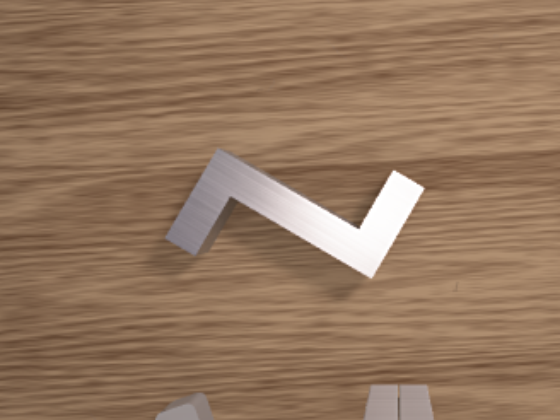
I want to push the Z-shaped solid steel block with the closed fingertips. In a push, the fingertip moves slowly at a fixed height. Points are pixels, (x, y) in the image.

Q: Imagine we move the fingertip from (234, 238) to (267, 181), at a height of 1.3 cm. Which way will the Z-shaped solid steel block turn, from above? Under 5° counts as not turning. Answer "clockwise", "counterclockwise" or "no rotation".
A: clockwise
